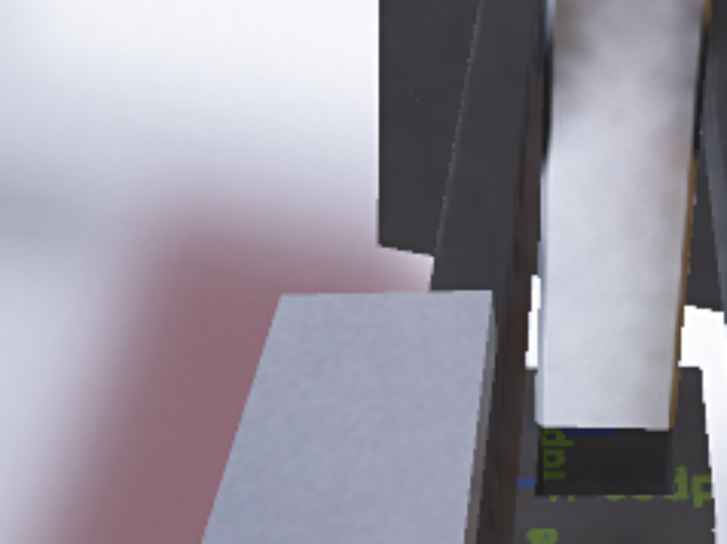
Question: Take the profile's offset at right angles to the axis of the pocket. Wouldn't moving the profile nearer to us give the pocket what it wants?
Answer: Yes

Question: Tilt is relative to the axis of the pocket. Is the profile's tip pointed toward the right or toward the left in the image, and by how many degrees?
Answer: Toward the left, 2°

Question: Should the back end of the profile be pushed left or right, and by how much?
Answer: Left, 2°

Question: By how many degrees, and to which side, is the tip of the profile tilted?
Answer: 2° to the left
